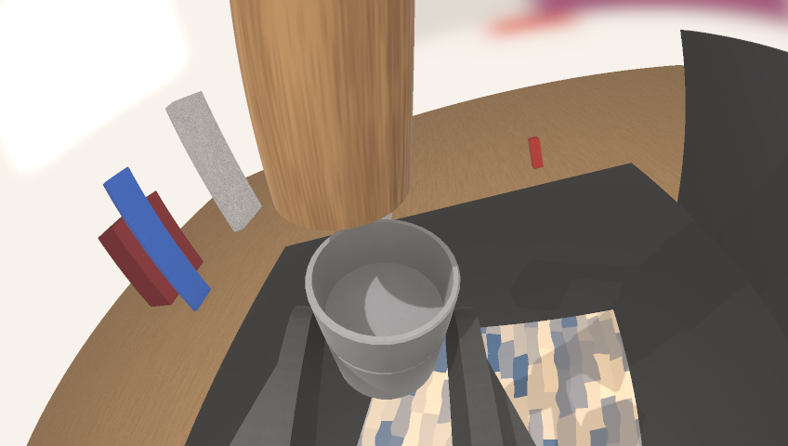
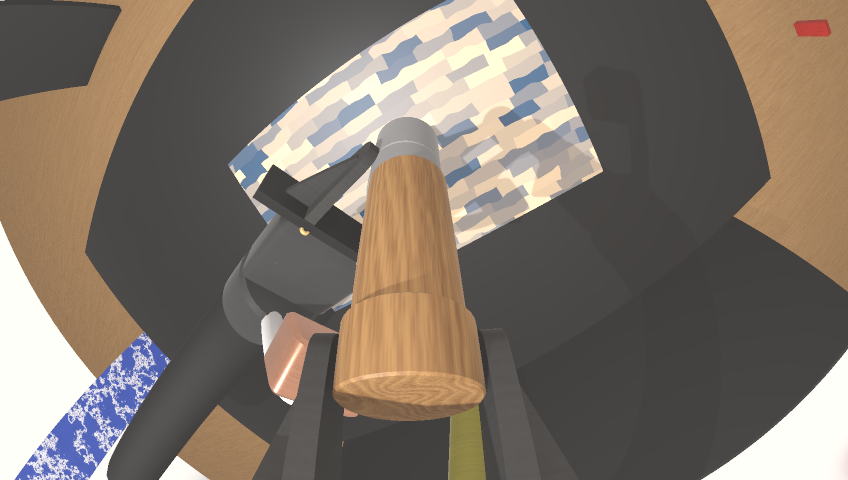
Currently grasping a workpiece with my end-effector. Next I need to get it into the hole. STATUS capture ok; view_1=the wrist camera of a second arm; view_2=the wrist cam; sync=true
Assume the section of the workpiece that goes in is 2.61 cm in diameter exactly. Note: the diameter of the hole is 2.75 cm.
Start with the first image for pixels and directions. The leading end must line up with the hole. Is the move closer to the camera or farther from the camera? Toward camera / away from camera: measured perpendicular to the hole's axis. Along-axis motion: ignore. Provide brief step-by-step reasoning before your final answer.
The first image: leading end at [340, 182], hole at [382, 271]
The second image: leading end at [407, 189], hole at [404, 194]
Let g be the gap along the axis, d the offset away from the first image's camera, and s the offset to the right in the first image
s ≈ -6.1 mm
In the first image it looks 16.7 mm out along the axis: 0.61 g + 0.79 d + 0.07 s = 16.7
In the second image it looks -2.0 mm out along the axis: 0.61 g - 0.67 d + 0.43 s = -2.0
Solving: g = 13.4 mm, d = 11.3 mm
Final answer: closer
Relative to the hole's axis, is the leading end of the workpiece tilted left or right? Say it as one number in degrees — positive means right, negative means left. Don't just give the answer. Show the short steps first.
Leading end at [340, 182]
30 mm back along its center line: [323, 15]
If it were straight, that would be at [323, 15]
The difference has a component of 0.2 px right
At about 6.98 px/mm, that's 0.2 / 6.98 = 0.0 mm
Its rear end leans asin(0.0 / 30) = 0° that way
Final answer: 0
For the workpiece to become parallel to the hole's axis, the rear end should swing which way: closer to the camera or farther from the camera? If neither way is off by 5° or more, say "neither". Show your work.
If it were straight, the workpiece would be seen about 55° from end-on
It's seen about 57° from end-on
Its rear end leans 57 - 55 = 2° farther from the camera, so its leading end points closer to the camera
Final answer: neither
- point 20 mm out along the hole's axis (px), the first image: [378, 187]
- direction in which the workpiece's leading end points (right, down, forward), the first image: [0.00, 0.75, 0.66]
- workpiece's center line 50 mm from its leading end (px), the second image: [408, 317]
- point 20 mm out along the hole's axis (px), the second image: [403, 229]
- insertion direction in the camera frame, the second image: [-0.02, -0.71, 0.70]
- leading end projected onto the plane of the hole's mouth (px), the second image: [408, 167]
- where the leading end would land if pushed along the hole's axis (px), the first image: [347, 233]
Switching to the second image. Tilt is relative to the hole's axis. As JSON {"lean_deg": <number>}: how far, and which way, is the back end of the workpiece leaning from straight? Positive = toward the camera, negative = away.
{"lean_deg": 2}
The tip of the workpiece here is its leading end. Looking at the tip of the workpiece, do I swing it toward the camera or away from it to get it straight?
Toward
